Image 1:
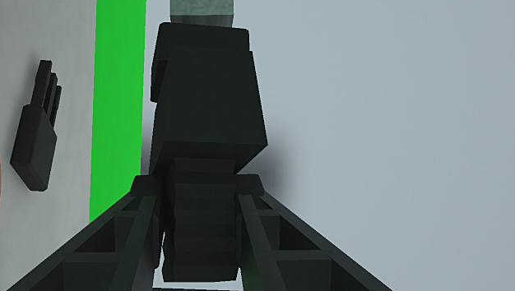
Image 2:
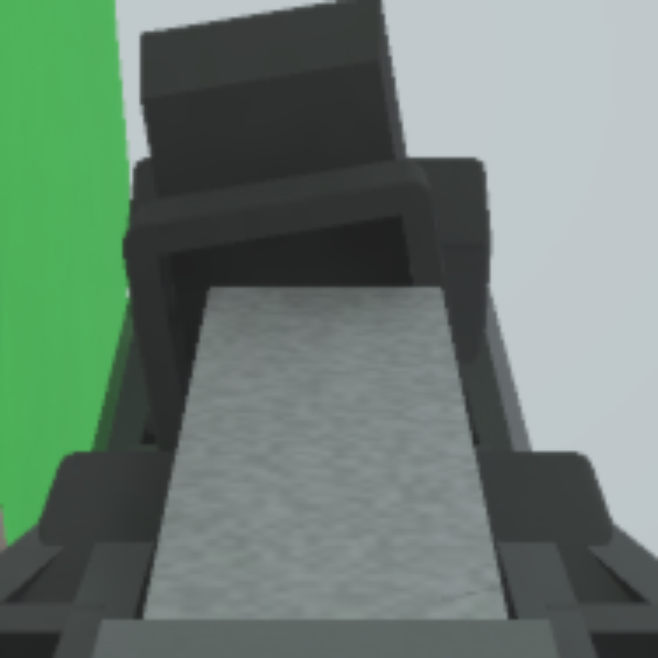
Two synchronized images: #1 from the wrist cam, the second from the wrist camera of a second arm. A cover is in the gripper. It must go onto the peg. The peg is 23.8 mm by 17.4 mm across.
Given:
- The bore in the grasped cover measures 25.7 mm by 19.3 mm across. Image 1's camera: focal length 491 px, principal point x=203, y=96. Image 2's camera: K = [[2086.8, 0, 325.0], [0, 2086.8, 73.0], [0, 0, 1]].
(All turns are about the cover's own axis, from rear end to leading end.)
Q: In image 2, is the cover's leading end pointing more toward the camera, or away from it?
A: toward
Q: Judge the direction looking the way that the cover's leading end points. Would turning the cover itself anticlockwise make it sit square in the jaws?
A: yes
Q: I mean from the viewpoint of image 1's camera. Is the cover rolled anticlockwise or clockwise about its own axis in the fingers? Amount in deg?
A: clockwise, 9.4°
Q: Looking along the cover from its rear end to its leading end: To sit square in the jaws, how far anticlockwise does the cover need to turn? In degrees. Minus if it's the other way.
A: +9.4
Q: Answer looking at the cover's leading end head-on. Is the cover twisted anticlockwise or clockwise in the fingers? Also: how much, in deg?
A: anticlockwise, 9.4°
